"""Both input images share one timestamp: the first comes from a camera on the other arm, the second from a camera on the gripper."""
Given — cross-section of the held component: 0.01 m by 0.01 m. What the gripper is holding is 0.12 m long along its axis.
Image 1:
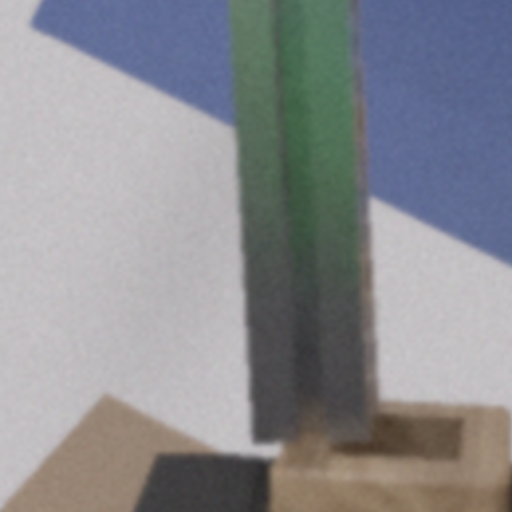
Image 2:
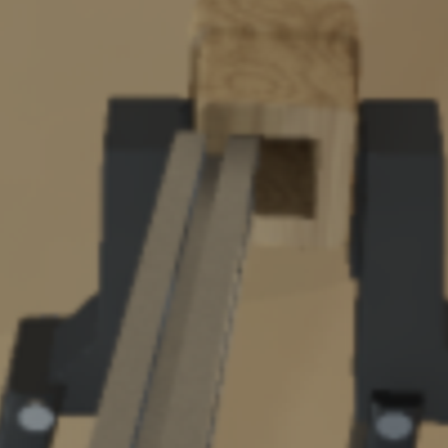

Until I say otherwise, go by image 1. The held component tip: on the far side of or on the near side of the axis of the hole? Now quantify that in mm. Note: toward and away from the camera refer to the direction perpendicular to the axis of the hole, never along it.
far side, 1.2 mm
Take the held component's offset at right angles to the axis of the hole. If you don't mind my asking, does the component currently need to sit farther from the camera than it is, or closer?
closer
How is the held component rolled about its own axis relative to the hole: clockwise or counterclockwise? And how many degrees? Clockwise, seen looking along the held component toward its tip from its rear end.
0°
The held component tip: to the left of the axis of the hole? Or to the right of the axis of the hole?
left
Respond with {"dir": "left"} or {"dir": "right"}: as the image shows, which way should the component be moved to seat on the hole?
{"dir": "right"}
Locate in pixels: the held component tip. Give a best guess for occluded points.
[317, 423]
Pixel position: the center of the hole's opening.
[398, 435]
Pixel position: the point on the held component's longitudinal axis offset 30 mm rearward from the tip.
[300, 78]
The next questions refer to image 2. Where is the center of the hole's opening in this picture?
[273, 176]
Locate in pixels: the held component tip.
[216, 171]
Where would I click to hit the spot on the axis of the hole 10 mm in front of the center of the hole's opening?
[274, 214]
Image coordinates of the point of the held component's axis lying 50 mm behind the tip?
[166, 390]
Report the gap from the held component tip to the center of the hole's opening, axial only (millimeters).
0.6 mm
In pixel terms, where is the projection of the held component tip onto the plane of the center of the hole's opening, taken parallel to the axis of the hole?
[216, 169]
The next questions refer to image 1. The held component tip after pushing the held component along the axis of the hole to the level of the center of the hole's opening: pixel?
[317, 429]
